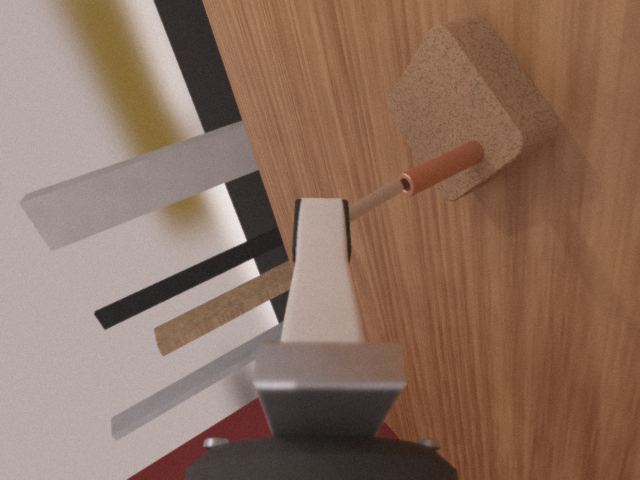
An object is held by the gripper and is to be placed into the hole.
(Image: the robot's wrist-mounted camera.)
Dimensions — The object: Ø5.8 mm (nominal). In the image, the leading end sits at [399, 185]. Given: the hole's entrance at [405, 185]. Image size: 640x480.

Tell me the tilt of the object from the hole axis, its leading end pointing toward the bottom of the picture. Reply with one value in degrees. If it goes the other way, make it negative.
-4

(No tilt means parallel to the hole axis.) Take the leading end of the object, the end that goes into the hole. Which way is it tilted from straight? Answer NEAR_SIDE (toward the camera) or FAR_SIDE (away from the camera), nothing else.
FAR_SIDE

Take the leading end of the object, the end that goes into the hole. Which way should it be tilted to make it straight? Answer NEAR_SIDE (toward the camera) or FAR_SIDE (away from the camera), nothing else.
NEAR_SIDE

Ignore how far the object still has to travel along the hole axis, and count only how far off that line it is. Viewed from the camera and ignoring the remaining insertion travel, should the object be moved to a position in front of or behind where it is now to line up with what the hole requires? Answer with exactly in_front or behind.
behind

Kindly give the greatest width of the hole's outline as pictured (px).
14 px

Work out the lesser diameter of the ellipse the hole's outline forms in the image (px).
8 px

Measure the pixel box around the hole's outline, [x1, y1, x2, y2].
[400, 178, 410, 192]

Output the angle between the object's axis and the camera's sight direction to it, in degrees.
52°

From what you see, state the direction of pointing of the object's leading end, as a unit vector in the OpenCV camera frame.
[0.79, -0.47, 0.40]

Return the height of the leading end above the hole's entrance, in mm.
4.8 mm

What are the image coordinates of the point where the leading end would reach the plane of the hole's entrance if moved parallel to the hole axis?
[408, 181]

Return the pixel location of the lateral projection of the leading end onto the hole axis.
[396, 189]

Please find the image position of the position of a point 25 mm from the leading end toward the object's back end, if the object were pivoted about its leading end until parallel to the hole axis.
[348, 209]
